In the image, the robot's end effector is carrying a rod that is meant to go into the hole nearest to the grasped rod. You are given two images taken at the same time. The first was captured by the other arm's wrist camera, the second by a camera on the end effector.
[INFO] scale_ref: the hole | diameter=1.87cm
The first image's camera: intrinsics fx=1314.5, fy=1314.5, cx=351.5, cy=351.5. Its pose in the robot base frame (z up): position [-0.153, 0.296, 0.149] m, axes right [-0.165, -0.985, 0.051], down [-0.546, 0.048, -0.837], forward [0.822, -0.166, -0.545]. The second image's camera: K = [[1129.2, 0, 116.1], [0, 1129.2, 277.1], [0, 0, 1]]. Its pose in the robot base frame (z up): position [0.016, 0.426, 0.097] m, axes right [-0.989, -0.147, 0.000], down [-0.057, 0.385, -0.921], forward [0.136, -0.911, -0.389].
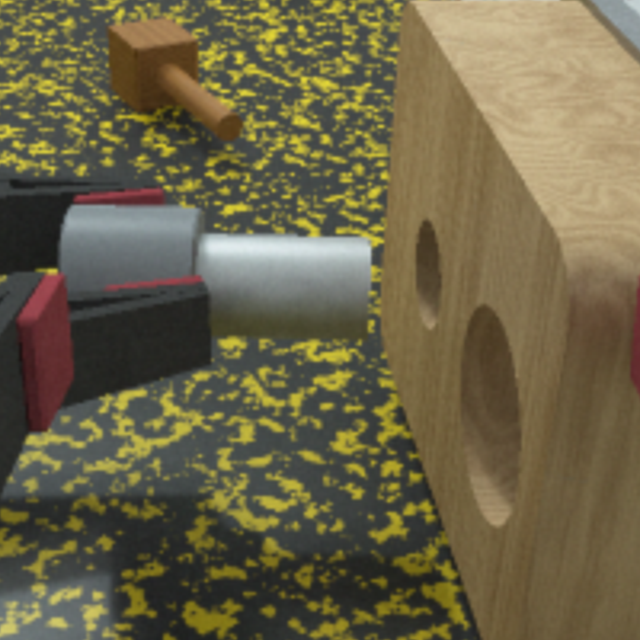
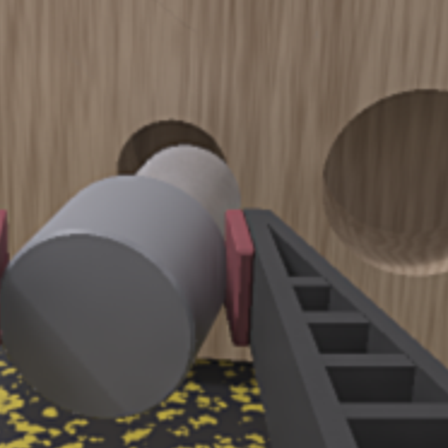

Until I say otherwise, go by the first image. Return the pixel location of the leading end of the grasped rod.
[368, 289]

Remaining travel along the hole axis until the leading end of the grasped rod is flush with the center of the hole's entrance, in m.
0.0109 m

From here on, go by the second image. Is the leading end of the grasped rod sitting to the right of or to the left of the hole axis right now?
right

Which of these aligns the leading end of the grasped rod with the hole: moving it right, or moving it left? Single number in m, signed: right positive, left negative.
-0.0036

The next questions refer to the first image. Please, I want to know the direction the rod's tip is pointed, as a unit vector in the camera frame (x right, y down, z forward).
[1.00, 0.02, 0.03]

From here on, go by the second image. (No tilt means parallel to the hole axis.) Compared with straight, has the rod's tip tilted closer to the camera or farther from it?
Closer to the camera.

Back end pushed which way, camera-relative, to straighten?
Toward the camera.

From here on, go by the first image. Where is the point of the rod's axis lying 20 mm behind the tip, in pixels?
[246, 286]

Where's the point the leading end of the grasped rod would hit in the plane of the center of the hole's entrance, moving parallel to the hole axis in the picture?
[432, 286]

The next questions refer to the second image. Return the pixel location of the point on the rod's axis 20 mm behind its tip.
[154, 243]

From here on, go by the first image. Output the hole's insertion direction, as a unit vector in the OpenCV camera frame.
[0.98, -0.05, 0.17]

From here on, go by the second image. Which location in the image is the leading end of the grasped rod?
[187, 197]

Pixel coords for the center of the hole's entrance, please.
[171, 174]

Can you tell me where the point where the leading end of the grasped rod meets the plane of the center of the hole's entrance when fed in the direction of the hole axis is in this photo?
[193, 176]

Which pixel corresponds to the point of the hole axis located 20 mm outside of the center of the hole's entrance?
[158, 214]

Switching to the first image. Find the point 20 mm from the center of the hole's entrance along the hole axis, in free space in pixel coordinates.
[310, 278]

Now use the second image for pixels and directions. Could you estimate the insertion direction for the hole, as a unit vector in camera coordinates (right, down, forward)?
[0.15, -0.39, 0.91]

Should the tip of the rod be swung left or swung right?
It should be swung left.

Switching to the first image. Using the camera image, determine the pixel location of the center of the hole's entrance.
[427, 274]

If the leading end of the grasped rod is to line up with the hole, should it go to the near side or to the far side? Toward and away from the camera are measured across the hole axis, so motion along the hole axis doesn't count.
far side
